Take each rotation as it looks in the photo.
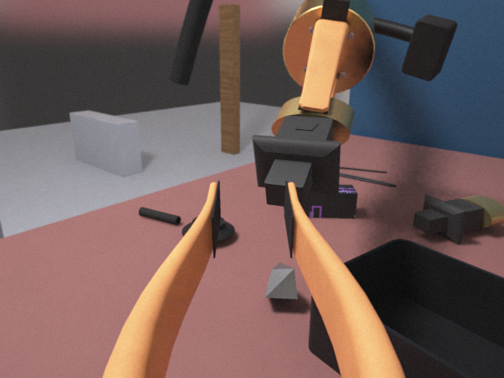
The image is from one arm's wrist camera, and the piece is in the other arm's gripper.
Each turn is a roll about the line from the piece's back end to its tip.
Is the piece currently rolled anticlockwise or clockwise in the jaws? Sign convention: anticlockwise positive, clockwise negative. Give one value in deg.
+9
